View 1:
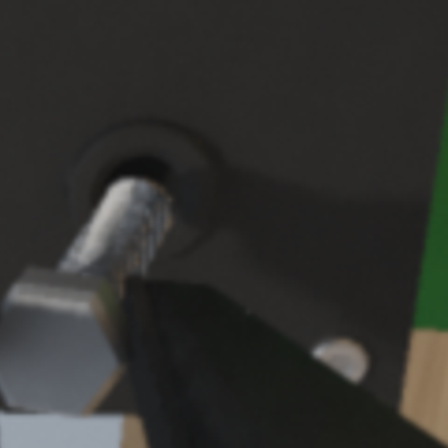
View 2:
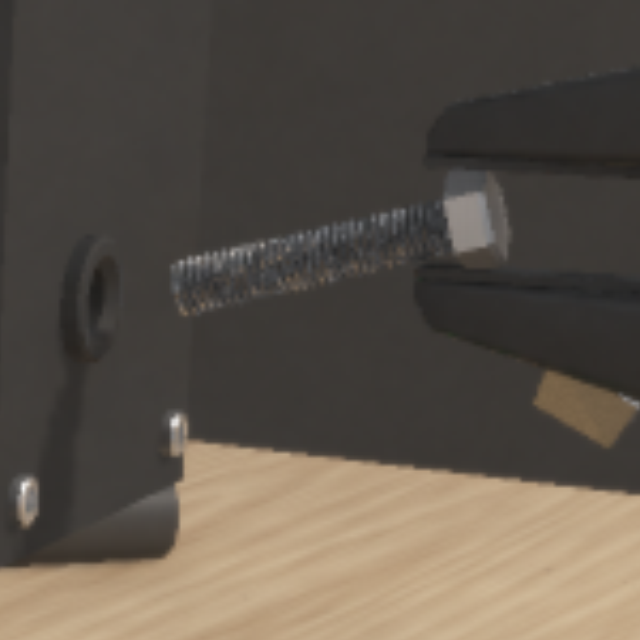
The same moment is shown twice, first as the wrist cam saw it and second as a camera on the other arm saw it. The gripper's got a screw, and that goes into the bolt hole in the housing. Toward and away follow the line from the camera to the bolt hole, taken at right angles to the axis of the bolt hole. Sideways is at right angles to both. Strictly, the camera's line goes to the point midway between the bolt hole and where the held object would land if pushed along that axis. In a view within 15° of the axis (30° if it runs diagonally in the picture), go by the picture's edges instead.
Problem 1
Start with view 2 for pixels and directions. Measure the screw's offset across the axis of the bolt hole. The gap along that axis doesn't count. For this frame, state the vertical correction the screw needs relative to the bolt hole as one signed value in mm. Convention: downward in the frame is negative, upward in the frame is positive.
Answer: -1 mm
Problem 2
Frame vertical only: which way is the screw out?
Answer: Toward the top
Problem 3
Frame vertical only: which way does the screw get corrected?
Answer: Toward the bottom
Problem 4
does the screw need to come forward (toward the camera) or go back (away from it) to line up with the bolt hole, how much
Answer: forward, 1 mm
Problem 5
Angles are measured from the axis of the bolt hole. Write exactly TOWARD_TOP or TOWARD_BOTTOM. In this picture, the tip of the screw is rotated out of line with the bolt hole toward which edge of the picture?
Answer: TOWARD_BOTTOM
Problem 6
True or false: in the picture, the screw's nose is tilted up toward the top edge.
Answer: False
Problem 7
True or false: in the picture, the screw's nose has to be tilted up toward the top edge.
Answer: True
